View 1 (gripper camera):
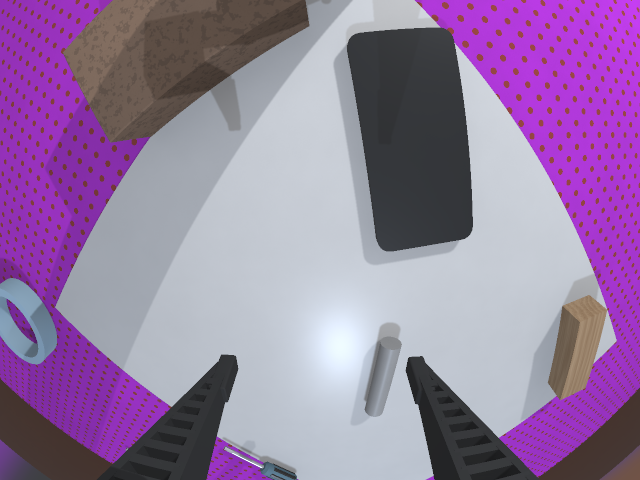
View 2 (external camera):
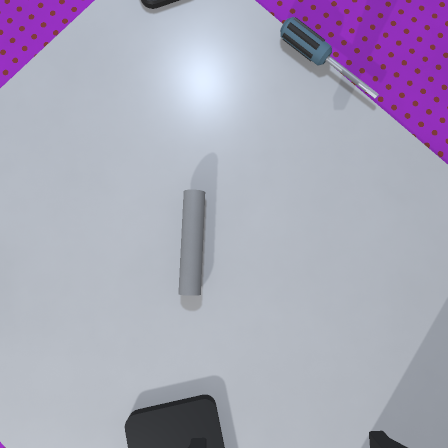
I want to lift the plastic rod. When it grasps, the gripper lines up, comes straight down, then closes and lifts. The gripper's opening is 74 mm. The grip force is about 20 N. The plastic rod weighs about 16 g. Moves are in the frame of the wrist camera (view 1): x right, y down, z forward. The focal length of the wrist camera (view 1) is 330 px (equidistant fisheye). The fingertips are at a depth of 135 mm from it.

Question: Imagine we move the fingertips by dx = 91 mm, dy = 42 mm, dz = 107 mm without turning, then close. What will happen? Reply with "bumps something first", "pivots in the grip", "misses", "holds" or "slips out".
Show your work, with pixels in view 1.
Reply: Open fingertips: (389, 362) and (475, 356)
Their height above the table: 12 mm
Way in: a finger hits the plastic rod at (389, 362).
Answer: bumps something first
